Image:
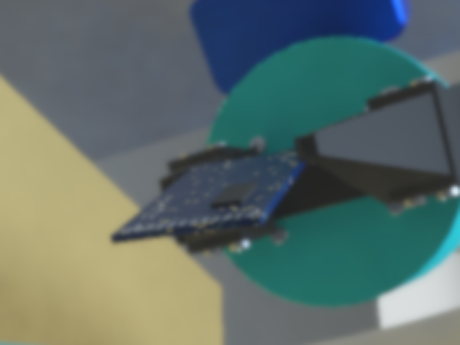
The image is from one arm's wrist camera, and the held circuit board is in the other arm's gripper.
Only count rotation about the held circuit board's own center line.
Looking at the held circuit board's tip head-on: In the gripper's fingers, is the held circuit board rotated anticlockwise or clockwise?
Clockwise
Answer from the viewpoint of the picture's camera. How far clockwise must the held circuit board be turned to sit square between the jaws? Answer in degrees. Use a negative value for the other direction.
-8.2
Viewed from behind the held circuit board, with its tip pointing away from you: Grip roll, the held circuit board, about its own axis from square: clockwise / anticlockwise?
Anticlockwise
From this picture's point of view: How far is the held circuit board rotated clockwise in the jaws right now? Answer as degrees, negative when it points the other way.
8.2
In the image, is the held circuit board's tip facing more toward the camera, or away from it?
Toward
